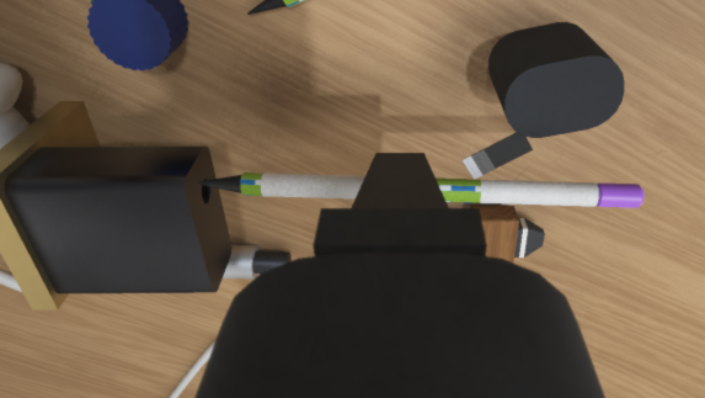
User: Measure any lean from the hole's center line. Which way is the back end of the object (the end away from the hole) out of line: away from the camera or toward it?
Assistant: Toward it
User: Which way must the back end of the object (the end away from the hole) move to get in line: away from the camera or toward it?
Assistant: Away from the camera
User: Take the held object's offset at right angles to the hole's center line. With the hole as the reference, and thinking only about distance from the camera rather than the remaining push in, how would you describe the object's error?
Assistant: Closer to the camera than the target
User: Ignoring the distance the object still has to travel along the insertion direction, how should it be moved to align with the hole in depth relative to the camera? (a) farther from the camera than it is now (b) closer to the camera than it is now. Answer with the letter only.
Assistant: a
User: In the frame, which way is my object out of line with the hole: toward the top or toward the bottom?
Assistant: top
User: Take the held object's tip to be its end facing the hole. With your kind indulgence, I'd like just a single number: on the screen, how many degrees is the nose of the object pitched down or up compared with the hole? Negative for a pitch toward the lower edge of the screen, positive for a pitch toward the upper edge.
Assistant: +2.1°
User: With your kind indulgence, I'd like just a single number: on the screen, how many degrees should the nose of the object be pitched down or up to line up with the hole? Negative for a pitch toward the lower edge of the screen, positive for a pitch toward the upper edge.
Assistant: -2.1°
